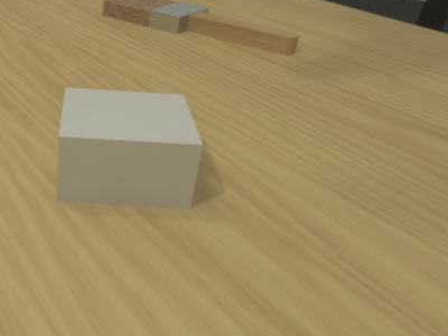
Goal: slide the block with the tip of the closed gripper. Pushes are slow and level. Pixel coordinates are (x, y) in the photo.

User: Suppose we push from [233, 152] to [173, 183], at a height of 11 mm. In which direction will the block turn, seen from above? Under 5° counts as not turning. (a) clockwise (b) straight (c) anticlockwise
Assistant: a
